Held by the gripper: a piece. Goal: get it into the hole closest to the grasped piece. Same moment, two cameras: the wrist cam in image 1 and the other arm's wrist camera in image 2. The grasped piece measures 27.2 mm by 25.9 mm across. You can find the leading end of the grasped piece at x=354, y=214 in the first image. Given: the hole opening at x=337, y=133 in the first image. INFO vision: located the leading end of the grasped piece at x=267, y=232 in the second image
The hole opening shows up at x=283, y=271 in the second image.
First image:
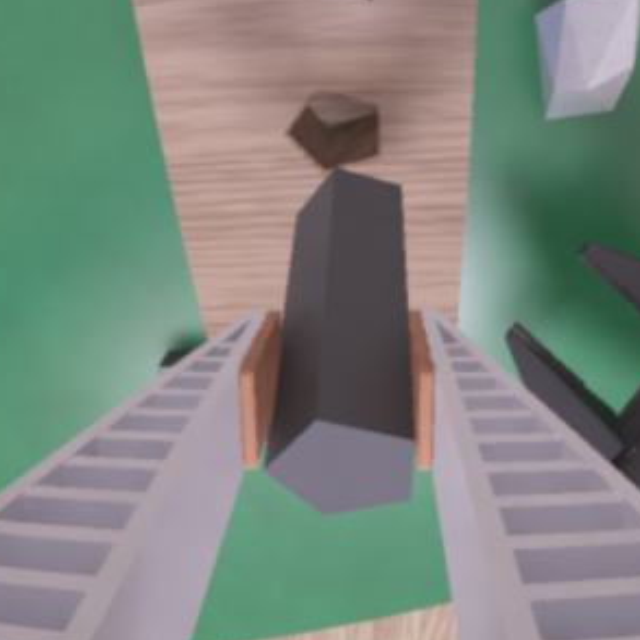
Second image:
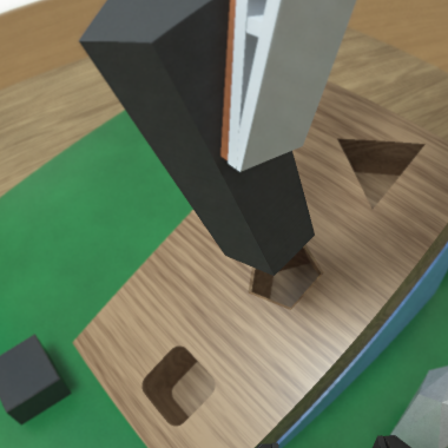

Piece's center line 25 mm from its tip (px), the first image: x=352, y=276
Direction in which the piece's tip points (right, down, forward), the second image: [0.29, 0.45, 0.84]
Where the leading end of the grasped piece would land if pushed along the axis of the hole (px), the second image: x=295, y=277
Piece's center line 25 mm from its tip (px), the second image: x=245, y=184
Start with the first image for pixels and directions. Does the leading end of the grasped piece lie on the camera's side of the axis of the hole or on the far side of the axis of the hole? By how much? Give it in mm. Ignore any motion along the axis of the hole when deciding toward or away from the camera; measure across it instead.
1.5 mm to the camera's side
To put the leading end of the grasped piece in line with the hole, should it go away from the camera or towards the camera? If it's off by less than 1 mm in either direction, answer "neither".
Away
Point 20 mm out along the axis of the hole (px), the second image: x=269, y=250
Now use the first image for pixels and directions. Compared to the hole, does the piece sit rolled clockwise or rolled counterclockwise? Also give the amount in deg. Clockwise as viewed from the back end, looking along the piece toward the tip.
1.6° clockwise
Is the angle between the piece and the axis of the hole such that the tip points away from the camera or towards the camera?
Away
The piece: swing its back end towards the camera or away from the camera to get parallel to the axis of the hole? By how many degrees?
4.3° away
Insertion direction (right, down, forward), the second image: [0.35, 0.40, 0.85]
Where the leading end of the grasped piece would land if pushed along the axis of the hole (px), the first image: x=356, y=129
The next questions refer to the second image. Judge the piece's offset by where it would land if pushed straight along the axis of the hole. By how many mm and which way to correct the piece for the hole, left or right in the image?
4.6 mm left
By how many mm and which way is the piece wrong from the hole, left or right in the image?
4.6 mm right
